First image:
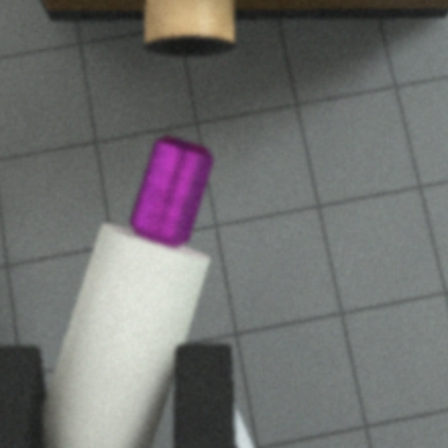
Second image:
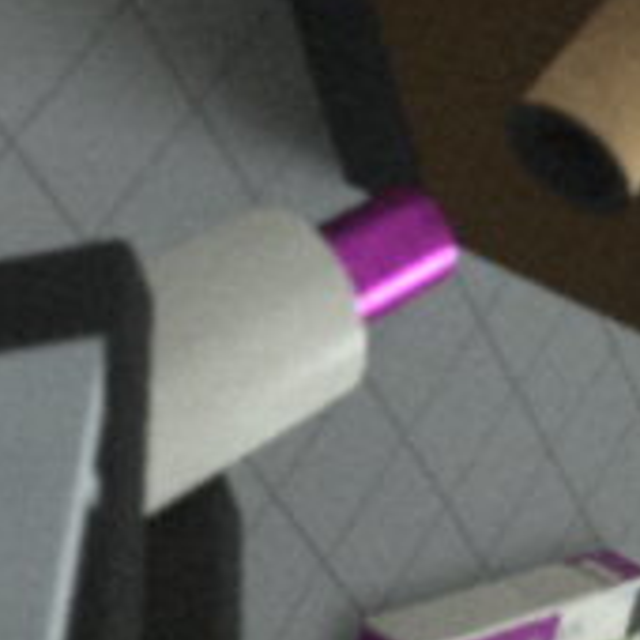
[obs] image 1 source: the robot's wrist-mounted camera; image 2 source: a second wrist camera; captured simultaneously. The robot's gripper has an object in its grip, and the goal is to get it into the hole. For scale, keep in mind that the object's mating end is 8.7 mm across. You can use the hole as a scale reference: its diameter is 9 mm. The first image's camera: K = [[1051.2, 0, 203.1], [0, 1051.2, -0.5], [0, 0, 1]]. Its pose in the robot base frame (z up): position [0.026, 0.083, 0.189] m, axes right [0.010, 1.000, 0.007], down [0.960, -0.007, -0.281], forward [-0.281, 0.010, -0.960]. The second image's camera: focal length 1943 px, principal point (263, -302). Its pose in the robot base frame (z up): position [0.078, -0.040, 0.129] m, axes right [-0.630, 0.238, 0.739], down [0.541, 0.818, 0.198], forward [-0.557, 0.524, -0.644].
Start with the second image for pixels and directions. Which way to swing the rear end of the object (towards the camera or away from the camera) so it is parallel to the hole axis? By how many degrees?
Away, 11.3°
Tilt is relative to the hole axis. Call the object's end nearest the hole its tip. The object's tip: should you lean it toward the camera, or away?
toward
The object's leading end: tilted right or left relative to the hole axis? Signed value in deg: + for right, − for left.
+15.9
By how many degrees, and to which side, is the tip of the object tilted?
15.9° to the right
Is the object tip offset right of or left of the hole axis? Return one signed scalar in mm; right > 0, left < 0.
-5.2
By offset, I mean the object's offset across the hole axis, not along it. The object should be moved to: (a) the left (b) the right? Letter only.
b
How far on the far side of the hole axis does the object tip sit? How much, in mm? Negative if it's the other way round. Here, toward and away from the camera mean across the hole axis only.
+2.9
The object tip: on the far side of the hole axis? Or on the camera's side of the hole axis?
Far side
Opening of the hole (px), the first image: (189, 46)
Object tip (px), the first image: (187, 141)
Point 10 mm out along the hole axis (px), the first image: (190, 120)
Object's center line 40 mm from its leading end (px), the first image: (95, 435)
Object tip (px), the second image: (426, 227)
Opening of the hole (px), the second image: (566, 159)
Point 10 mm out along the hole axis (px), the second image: (499, 242)
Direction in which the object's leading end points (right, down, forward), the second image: [0.76, -0.23, 0.61]
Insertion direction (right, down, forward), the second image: [0.63, -0.54, 0.56]
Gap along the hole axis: 11.9 mm
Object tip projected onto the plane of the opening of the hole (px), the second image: (507, 131)
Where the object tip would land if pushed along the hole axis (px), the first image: (186, 56)
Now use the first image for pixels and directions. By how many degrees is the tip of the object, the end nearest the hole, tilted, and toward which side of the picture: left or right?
17.9° to the right
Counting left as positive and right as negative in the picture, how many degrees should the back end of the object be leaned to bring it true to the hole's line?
-17.9°
